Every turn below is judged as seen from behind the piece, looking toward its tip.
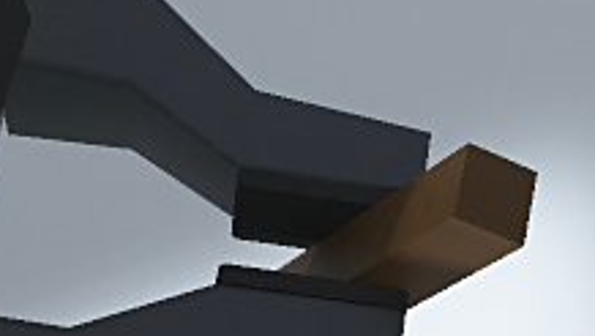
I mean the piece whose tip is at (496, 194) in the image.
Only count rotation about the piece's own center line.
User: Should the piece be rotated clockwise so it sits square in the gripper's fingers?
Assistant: Yes
